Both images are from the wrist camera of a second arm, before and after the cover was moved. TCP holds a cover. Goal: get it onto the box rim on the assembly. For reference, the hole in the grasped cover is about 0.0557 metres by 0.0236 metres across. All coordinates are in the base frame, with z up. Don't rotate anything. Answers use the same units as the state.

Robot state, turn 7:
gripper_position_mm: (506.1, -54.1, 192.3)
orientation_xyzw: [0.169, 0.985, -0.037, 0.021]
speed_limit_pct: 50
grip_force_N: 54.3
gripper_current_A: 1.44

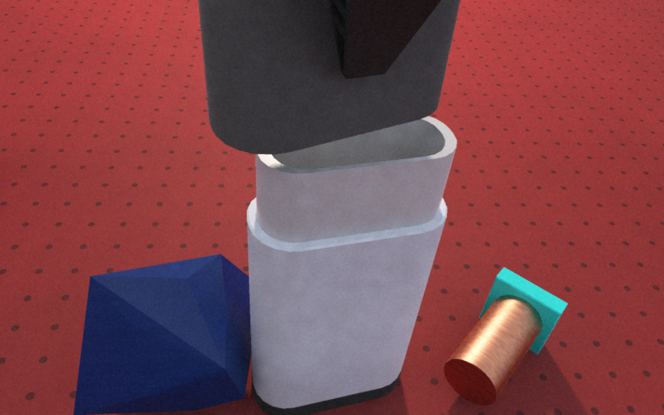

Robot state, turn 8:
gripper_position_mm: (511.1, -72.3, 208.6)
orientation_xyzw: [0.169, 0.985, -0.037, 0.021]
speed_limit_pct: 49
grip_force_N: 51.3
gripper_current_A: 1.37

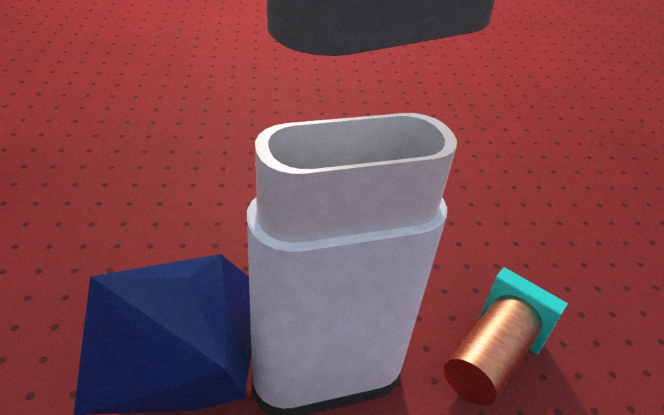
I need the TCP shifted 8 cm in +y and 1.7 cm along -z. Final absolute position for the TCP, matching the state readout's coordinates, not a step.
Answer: (511.1, 7.7, 191.6)

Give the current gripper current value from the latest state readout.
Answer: 1.37 A

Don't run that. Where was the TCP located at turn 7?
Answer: (506.1, -54.1, 192.3)
